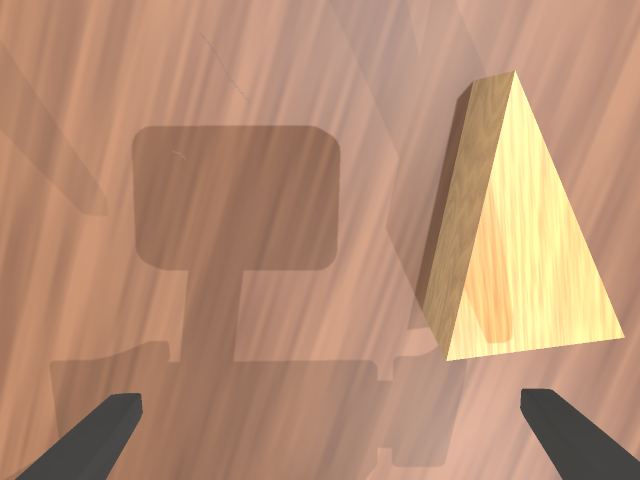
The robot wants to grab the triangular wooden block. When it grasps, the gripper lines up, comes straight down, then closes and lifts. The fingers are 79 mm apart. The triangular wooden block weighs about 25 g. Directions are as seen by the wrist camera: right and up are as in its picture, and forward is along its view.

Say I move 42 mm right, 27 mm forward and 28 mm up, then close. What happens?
It's held firmly, and lifts cleanly.
